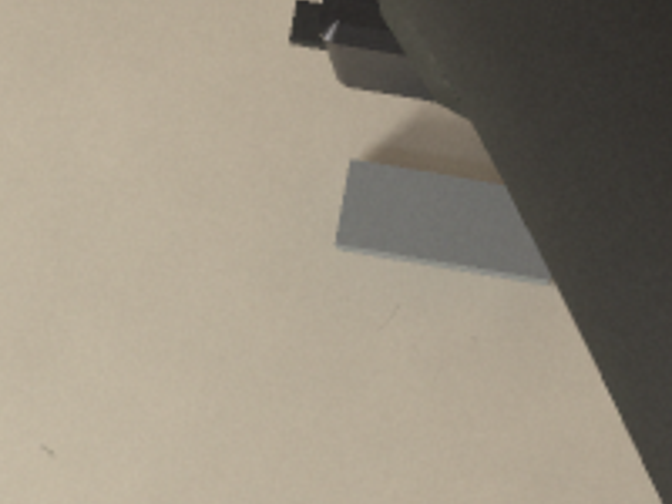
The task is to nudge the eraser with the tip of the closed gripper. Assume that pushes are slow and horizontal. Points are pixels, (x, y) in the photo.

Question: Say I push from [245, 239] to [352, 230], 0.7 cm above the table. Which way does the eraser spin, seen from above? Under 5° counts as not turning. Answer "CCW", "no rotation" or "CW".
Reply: no rotation
